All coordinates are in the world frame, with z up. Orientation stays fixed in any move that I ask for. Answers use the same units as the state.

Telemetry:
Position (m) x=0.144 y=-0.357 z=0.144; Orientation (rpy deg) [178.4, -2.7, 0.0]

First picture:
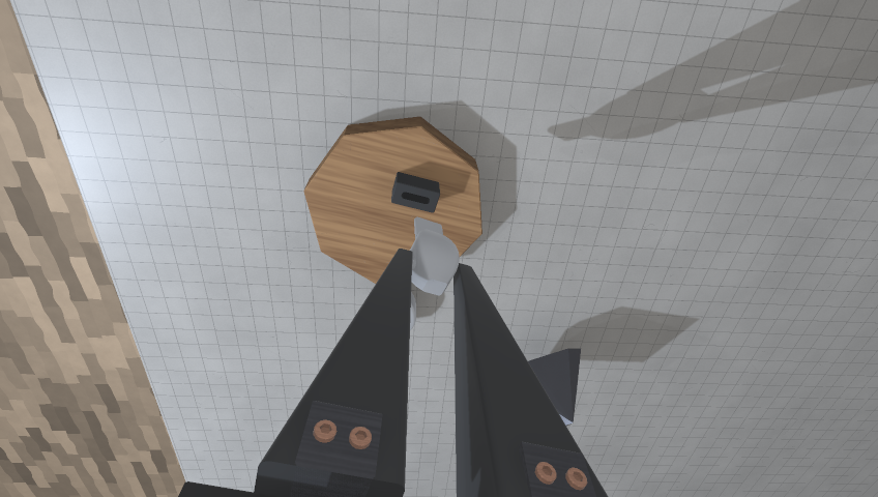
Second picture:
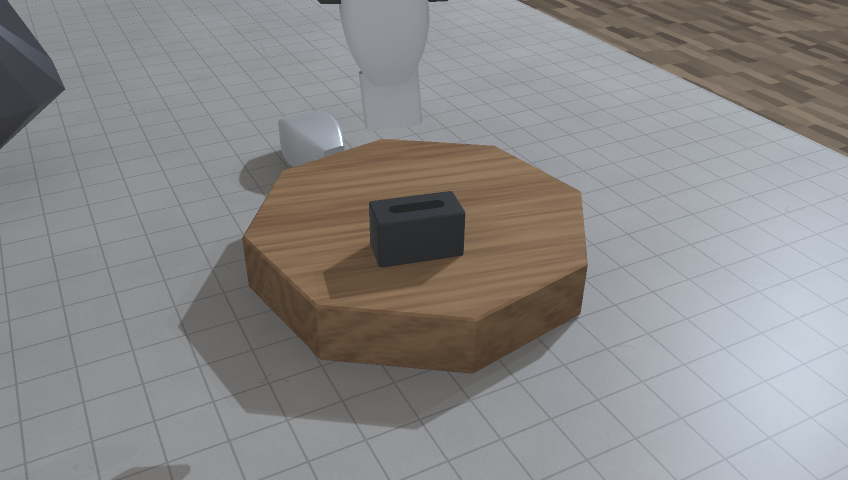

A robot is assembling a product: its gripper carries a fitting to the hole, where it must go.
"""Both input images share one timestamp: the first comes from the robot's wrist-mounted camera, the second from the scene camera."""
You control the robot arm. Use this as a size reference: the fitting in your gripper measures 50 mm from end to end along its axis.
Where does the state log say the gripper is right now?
x=0.144 y=-0.357 z=0.144

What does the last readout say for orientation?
[178.4, -2.7, 0.0]
